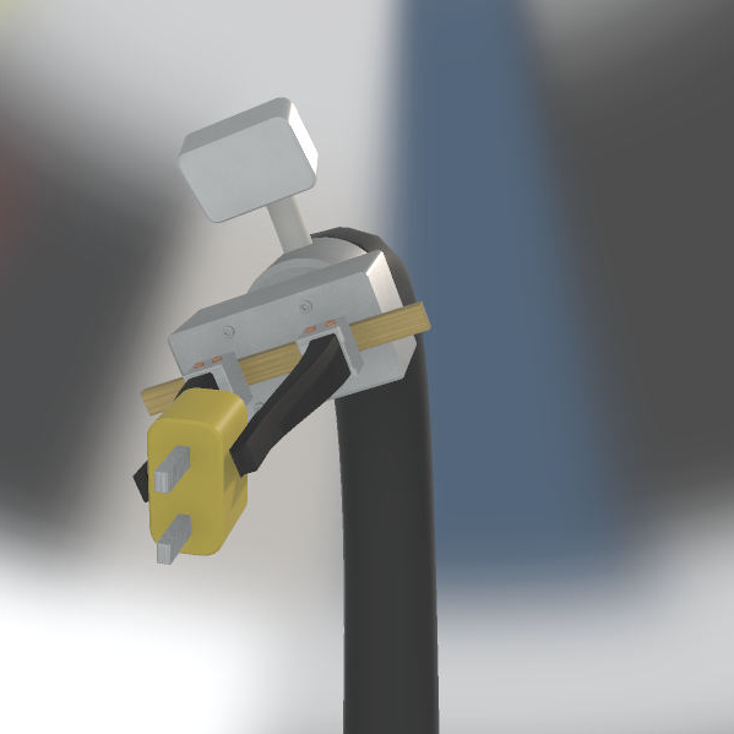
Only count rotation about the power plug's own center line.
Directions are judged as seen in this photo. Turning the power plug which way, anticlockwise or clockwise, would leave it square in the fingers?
Anticlockwise
